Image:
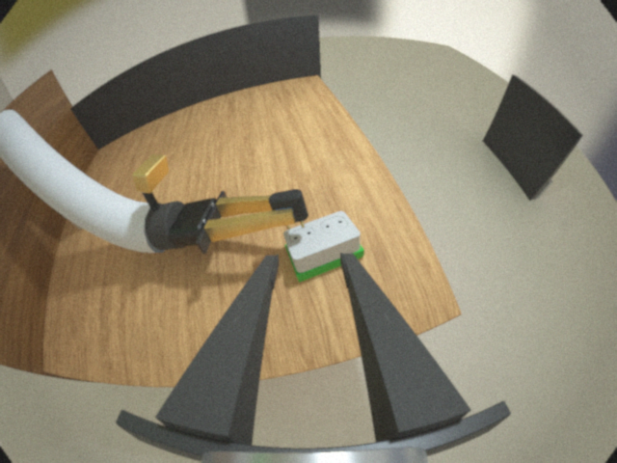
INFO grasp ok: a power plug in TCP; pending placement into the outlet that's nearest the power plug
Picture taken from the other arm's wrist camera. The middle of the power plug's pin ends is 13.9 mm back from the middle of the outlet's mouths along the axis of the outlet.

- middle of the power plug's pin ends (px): [296, 227]
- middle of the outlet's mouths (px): [302, 235]
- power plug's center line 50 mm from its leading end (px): [285, 197]
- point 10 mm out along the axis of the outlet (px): [300, 230]
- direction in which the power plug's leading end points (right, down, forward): [0.22, 0.69, 0.69]
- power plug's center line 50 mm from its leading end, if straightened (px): [287, 196]
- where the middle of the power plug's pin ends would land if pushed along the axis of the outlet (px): [298, 235]
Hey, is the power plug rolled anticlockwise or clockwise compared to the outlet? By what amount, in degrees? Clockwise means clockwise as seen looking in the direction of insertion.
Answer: clockwise, 20.7°
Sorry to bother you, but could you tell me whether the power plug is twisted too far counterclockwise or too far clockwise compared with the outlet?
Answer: Clockwise
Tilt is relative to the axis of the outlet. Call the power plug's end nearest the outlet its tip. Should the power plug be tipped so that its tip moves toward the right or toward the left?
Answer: Its tip should move toward the left.
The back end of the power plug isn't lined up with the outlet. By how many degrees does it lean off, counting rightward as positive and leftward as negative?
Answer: -3.3°
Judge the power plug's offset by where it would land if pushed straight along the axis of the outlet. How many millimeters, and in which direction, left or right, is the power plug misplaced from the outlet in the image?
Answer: 5.3 mm, left
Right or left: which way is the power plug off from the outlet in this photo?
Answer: It's off to the left.
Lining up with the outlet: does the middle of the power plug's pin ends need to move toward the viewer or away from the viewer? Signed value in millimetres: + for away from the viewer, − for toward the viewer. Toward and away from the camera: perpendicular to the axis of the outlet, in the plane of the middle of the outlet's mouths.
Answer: -2.5
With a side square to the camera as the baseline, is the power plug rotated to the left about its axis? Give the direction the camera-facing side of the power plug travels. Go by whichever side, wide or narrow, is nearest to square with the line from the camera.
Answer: yes
